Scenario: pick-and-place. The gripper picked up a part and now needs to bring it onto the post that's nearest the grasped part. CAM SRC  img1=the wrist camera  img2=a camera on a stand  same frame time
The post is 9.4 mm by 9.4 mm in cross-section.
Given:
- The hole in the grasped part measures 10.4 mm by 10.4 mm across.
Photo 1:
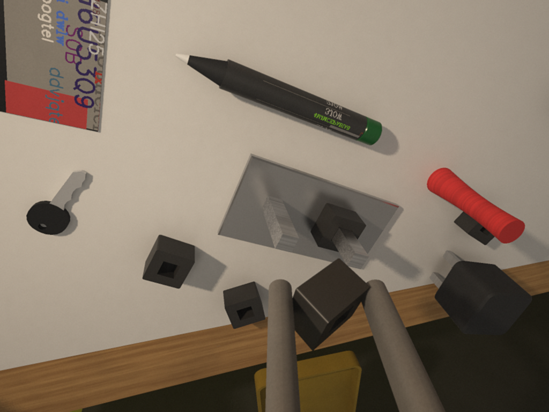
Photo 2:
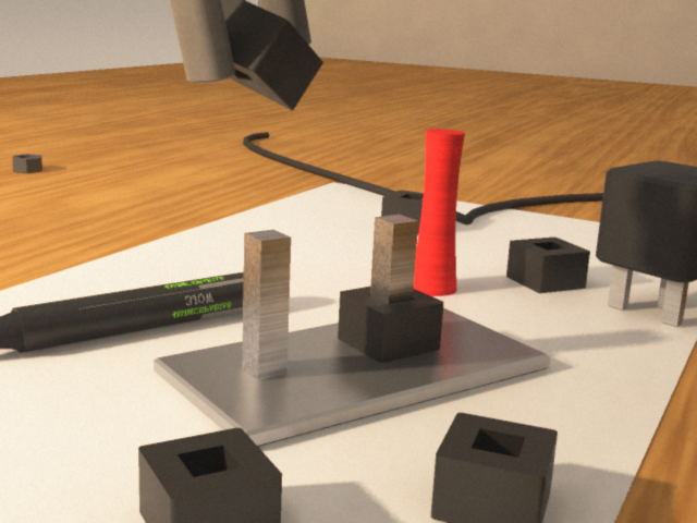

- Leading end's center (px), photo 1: (311, 288)
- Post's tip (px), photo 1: (287, 243)
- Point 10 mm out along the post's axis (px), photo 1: (291, 255)
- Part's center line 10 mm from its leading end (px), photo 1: (330, 308)
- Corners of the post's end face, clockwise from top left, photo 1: (282, 233), (299, 238), (291, 252), (275, 248)
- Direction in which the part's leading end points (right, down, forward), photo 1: [-0.64, -0.60, 0.47]
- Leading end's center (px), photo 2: (242, 76)
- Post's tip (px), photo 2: (267, 235)
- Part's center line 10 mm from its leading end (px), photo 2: (263, 45)
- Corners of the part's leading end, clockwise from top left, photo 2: (189, 39), (254, 72), (294, 112), (232, 80)
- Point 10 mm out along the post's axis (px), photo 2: (268, 199)
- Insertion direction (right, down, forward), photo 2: [-0.05, 0.96, 0.28]
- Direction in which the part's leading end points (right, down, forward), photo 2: [-0.53, 0.85, -0.03]
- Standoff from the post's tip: 42 mm
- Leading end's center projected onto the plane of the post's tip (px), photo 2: (240, 229)
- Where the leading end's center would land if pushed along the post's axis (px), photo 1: (286, 228)

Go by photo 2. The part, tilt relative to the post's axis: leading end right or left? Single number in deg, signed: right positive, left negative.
-31

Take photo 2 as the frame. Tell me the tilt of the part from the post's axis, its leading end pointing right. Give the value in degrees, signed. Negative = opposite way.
-31

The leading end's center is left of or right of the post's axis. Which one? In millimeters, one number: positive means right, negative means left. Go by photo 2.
-7

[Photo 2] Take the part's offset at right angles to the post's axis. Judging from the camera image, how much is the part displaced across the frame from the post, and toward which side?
7 mm toward the left

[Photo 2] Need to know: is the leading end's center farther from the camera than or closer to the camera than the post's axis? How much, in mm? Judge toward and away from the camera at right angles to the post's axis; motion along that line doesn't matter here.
5 mm farther

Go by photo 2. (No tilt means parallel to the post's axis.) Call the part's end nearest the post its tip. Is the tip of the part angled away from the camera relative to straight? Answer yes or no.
no

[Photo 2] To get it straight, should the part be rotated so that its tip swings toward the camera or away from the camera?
Away from the camera

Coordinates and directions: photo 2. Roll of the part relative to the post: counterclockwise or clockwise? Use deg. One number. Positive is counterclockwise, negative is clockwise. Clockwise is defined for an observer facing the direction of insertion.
23

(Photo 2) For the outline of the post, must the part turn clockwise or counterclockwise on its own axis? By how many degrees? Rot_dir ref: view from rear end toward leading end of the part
23° clockwise
